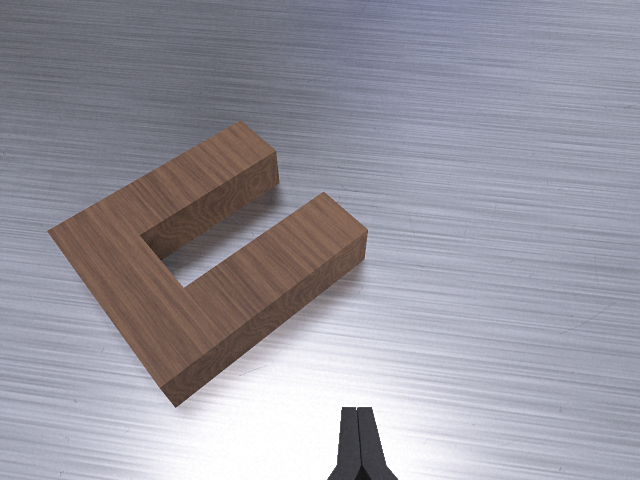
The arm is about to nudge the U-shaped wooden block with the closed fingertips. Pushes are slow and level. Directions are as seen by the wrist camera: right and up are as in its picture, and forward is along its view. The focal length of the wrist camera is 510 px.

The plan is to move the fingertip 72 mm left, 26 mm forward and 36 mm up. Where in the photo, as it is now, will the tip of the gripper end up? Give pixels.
(155, 301)

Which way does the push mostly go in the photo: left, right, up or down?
left

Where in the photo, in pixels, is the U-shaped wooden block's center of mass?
(202, 252)

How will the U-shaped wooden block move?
It slides, and turns clockwise by about 25° (seen from above).

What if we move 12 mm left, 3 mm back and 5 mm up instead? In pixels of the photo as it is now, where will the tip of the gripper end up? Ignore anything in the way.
(318, 414)

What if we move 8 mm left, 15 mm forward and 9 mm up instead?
(331, 385)
